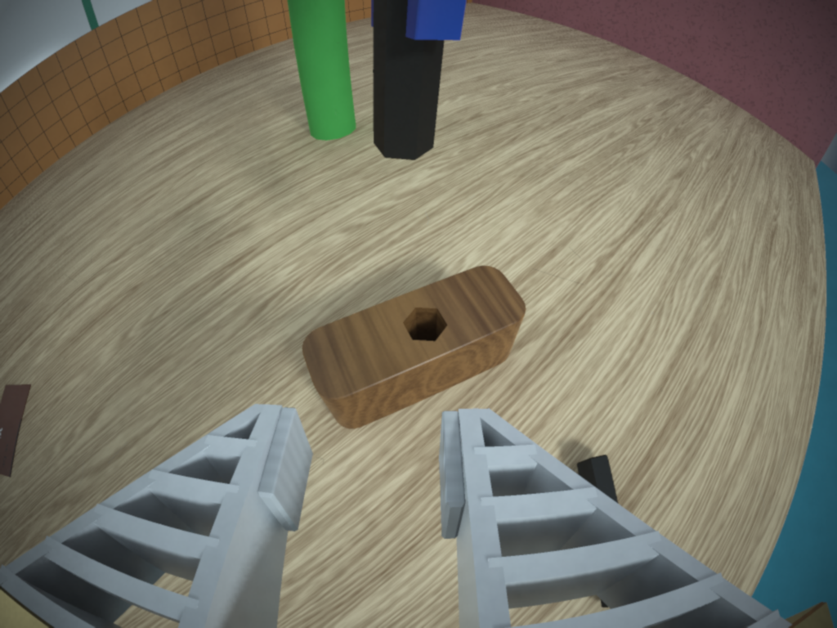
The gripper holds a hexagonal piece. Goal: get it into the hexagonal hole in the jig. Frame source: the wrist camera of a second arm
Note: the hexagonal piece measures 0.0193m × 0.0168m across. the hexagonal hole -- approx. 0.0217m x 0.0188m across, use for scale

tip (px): (403, 147)
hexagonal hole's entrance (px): (425, 323)
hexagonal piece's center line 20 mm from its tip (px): (405, 91)
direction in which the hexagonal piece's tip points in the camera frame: [-0.06, 0.55, 0.83]
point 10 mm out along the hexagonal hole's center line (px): (425, 311)
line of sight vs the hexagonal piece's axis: 60 deg
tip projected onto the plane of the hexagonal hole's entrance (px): (411, 307)
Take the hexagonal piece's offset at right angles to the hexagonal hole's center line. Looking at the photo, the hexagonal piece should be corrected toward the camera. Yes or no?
Yes
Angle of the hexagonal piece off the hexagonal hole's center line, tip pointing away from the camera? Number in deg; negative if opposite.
0
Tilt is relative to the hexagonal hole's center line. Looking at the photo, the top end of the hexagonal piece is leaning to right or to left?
right
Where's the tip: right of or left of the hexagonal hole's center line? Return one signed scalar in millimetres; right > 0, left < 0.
-6.6
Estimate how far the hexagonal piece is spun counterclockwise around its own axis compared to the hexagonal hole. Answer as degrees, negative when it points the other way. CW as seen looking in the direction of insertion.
-1
